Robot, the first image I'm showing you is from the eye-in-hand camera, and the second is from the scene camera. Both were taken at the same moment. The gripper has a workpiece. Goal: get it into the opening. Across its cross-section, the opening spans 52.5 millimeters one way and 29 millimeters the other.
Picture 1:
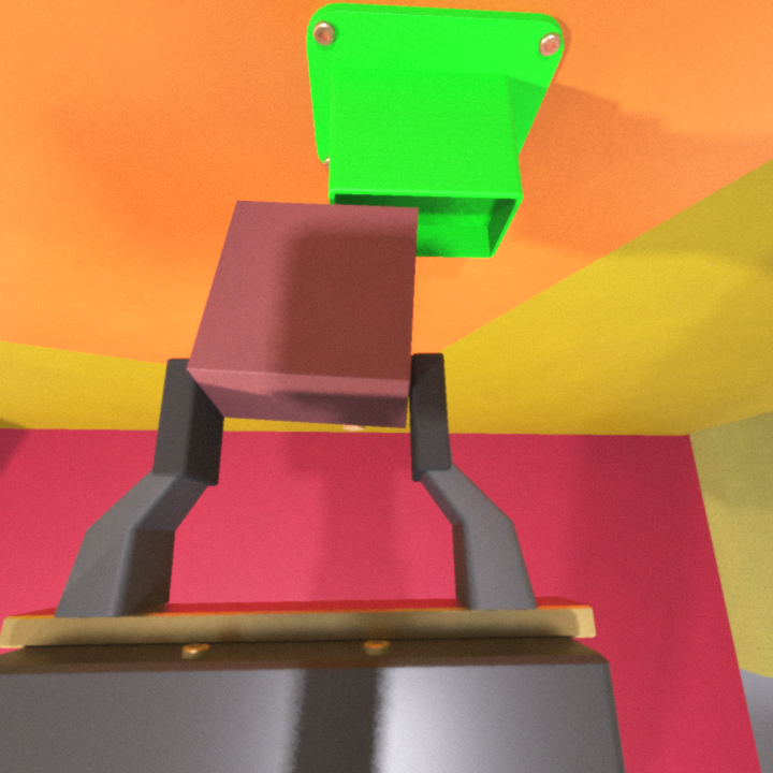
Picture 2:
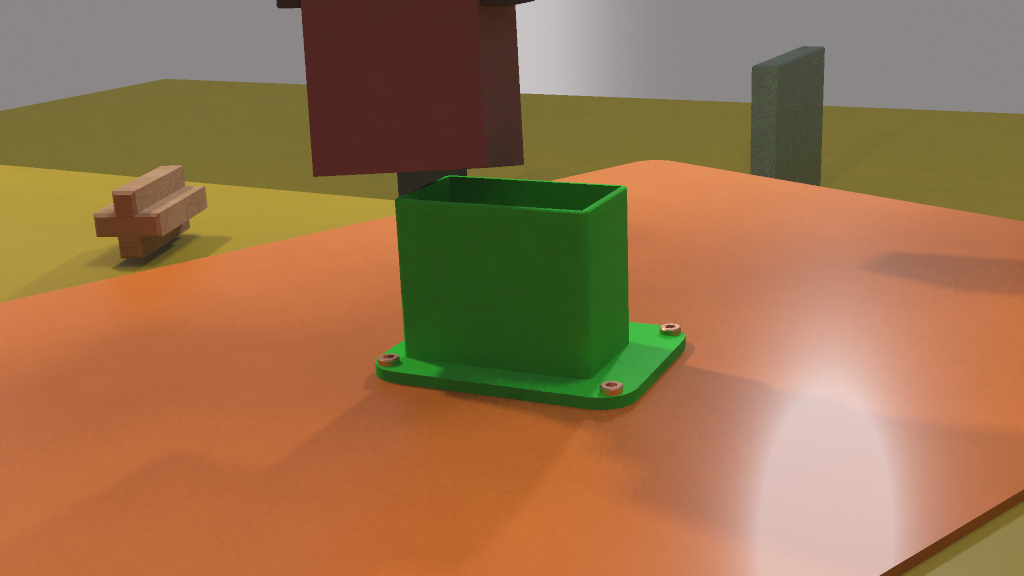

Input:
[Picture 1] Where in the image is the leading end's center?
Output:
[332, 240]

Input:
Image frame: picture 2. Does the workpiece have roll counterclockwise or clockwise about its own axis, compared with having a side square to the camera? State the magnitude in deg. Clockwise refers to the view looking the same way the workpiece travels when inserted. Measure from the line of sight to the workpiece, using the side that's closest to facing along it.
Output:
25° clockwise

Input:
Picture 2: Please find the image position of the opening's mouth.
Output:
[511, 192]

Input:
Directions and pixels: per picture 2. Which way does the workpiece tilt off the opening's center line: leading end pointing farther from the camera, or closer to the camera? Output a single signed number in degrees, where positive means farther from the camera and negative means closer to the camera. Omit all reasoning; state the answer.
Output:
-11

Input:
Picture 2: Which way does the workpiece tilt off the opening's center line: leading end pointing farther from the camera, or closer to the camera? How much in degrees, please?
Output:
11° closer

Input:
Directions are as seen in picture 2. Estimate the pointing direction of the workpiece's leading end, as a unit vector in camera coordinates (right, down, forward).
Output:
[0.06, 0.99, 0.11]

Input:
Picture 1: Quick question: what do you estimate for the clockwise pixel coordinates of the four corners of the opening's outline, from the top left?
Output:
[334, 193], [518, 198], [490, 256], [337, 253]

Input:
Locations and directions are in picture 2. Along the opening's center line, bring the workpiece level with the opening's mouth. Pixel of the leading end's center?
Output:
[420, 187]

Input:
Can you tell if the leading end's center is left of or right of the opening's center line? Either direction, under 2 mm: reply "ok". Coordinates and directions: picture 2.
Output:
left

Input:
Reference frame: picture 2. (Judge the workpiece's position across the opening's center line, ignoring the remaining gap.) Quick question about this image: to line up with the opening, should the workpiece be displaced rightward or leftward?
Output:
It should be displaced rightward.

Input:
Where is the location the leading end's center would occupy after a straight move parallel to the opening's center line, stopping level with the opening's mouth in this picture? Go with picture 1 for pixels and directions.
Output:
[332, 227]

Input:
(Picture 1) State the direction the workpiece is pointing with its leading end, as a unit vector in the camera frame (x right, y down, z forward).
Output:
[0.07, -0.89, 0.45]

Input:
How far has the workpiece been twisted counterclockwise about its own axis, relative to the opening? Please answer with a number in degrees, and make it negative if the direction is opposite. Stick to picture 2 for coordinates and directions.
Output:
4

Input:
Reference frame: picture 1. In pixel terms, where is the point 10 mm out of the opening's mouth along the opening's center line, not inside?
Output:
[421, 256]

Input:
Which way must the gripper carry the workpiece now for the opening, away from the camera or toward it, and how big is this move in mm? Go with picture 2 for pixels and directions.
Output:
Toward the camera, 12.0 mm.

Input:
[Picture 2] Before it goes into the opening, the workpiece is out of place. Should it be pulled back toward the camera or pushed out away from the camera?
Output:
Pulled back

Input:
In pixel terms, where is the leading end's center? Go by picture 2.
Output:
[419, 170]

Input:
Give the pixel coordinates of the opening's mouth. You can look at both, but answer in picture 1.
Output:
[420, 228]

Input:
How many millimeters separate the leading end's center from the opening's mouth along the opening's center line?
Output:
4.6 mm
